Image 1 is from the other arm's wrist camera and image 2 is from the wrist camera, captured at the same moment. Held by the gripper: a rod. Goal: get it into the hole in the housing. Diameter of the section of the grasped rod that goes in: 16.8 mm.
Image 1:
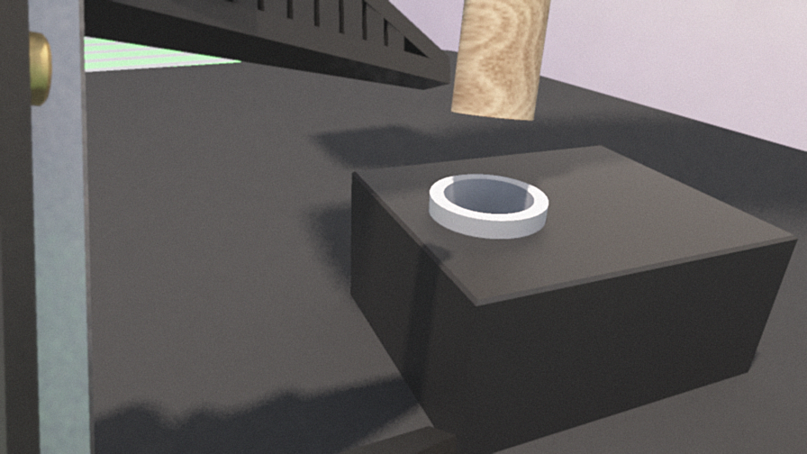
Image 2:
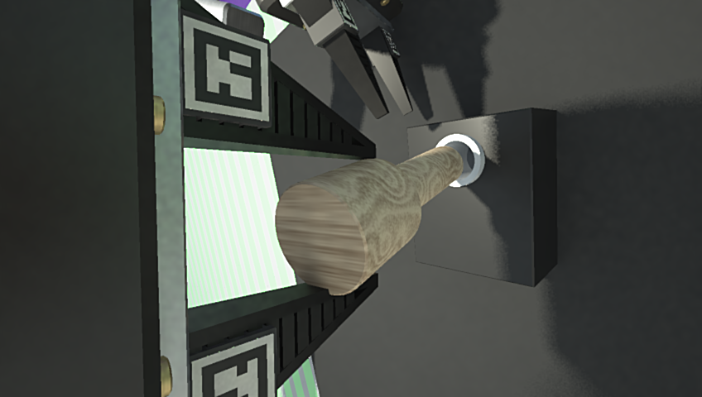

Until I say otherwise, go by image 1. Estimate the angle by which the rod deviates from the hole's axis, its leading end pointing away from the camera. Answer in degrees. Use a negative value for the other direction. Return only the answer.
-13

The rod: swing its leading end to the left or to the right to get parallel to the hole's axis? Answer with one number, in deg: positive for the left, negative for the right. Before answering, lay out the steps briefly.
Leading end at [491, 115]
20 mm back along its center line: [505, 13]
If it were straight, that would be at [503, 12]
The difference has a component of 1.9 px to the right
At about 5.19 px/mm, that's 1.9 / 5.19 = 0.4 mm
Its rear end leans asin(0.4 / 20) = 1° that way, so its leading end points to the left
Final answer: -1

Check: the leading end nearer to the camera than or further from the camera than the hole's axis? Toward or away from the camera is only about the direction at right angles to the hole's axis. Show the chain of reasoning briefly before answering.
Image 1: leading end at [491, 115], hole at [488, 195]
Image 2: leading end at [443, 165], hole at [455, 160]
Let g be the gap along the axis, d the offset away from image 1's camera, and s the offset to the right in image 1
s ≈ -1.2 mm
In image 1 it looks 16.4 mm out along the axis: 0.93 g + 0.38 d = 16.4
In image 2 it looks 4.9 mm out along the axis: 0.48 g - 0.7 d + 0.53 s = 4.9
Solving: g = 16.3 mm, d = 3.3 mm
Final answer: further

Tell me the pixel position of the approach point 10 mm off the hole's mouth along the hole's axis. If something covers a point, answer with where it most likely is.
[493, 150]

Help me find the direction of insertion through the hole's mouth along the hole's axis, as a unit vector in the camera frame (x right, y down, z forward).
[-0.05, 0.90, 0.44]

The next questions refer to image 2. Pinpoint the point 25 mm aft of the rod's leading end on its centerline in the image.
[420, 178]

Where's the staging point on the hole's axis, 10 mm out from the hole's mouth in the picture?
[444, 162]

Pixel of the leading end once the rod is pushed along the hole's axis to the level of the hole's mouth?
[462, 162]

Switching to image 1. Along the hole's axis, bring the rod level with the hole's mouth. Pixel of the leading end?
[483, 189]
